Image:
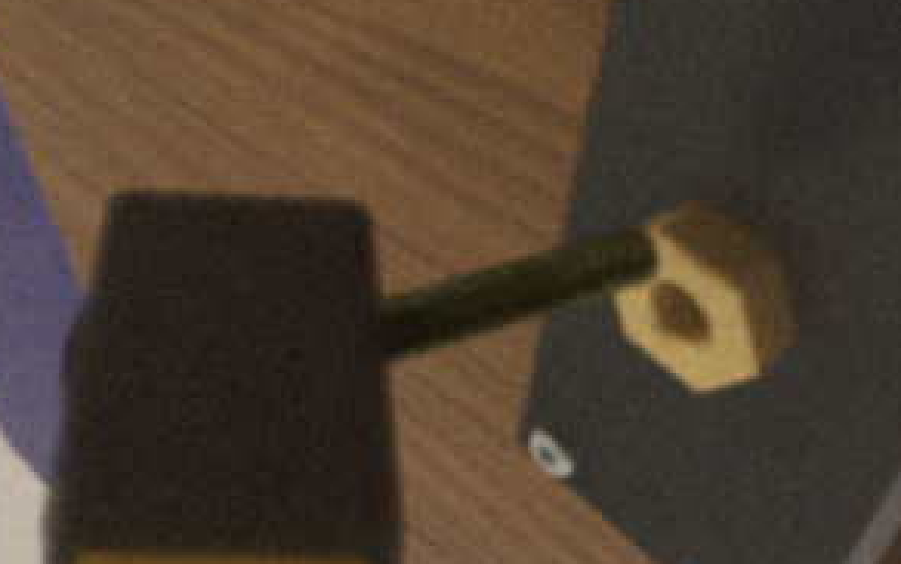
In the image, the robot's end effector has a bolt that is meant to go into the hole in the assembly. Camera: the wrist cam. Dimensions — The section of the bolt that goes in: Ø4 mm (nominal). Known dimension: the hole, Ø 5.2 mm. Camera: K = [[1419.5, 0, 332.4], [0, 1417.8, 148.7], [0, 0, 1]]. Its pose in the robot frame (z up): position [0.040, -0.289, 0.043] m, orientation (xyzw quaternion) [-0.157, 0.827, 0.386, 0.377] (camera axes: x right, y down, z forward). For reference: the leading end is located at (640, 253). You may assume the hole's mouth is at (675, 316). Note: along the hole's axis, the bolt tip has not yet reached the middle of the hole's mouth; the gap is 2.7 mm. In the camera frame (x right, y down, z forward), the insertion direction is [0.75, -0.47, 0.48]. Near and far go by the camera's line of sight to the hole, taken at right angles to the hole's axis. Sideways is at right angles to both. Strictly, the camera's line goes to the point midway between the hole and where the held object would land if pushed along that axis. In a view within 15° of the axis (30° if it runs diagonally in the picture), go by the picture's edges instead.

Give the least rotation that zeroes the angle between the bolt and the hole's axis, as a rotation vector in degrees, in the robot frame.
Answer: [-11, -13, -1]

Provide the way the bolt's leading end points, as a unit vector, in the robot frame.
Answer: [-0.23, 0.26, -0.94]

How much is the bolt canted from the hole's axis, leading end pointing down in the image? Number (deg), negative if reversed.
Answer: 16.1

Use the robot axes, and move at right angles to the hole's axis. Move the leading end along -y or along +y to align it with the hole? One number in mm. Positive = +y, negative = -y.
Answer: 6.6

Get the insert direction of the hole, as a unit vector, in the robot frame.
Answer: [0.00, 0.08, -1.00]

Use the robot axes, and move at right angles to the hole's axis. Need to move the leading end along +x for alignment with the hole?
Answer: No

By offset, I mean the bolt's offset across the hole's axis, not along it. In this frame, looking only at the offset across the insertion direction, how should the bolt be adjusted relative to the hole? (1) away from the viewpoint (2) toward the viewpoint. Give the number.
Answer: 1

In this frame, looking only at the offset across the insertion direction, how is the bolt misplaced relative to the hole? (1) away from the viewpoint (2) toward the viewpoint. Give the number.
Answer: 2
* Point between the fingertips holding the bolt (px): (232, 367)
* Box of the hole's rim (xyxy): [645, 283, 706, 348]
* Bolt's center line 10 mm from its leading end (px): (517, 291)
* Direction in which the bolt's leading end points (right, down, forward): [0.86, -0.20, 0.47]
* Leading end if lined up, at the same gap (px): (650, 337)
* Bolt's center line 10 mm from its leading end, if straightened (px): (536, 335)
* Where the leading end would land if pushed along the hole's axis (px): (667, 233)
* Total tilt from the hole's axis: 17.0°
